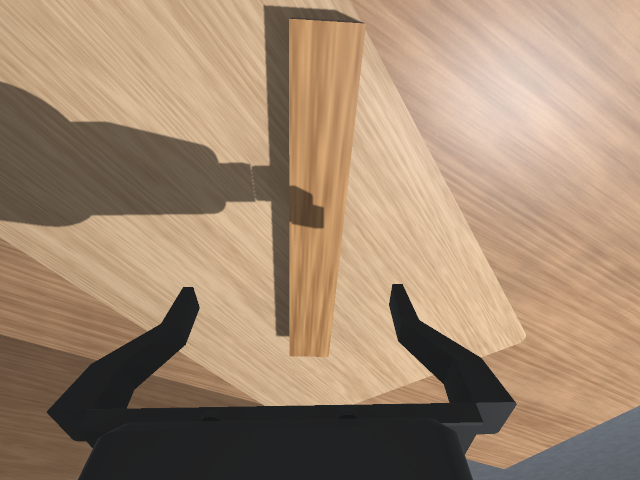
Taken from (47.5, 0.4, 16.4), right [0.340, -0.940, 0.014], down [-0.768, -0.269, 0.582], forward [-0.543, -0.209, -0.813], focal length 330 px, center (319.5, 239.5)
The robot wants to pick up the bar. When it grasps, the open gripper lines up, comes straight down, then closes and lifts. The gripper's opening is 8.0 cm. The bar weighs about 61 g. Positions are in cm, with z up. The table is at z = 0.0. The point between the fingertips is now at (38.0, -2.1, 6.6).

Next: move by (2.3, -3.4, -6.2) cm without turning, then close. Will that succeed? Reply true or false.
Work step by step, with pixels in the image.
Open fingertips: (298, 201) and (443, 199)
Their height above the table: 0.4 cm
Way in: a finger hits the bar at (297, 223).
Answer: false
